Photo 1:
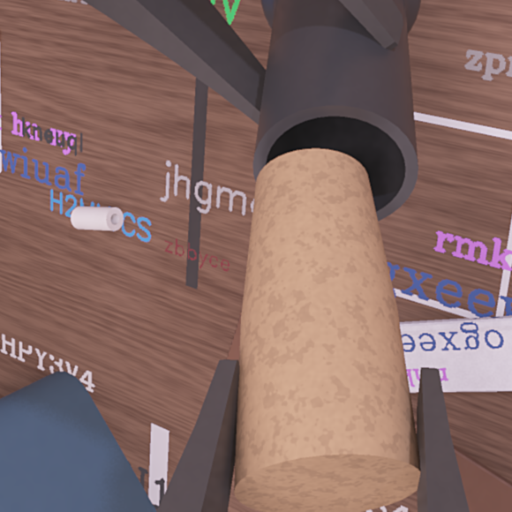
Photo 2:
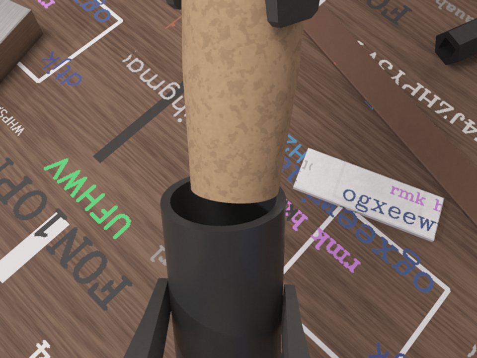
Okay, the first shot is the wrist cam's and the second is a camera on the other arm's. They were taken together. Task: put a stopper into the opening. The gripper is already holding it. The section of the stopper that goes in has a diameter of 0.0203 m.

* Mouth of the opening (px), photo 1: (335, 171)
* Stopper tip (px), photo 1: (312, 185)
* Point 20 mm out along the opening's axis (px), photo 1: (332, 273)
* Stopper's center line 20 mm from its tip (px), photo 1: (319, 306)
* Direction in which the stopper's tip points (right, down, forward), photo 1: [-0.08, -0.80, 0.60]
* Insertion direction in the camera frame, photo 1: [0.00, -0.68, 0.73]
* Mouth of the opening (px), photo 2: (223, 197)
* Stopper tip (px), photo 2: (234, 188)
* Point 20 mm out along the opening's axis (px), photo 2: (220, 98)
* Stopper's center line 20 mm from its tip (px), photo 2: (240, 80)
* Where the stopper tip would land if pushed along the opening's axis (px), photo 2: (235, 203)
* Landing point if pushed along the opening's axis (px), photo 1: (313, 170)

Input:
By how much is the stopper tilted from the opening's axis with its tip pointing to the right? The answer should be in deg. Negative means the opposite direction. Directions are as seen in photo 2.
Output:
-4

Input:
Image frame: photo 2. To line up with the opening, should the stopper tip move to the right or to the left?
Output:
Left

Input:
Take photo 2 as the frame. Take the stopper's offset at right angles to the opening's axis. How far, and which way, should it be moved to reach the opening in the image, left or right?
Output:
2.2 mm left

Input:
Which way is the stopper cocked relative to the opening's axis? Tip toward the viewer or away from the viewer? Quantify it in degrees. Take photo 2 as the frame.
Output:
10° toward

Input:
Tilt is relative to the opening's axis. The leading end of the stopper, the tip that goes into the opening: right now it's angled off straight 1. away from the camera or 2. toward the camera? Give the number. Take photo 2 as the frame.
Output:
2

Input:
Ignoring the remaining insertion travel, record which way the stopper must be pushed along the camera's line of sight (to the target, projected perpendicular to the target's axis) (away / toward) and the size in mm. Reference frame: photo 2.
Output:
Away, 2.4 mm

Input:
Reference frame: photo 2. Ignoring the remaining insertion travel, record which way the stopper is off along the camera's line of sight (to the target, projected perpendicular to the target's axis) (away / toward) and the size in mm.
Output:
Toward, 2.4 mm
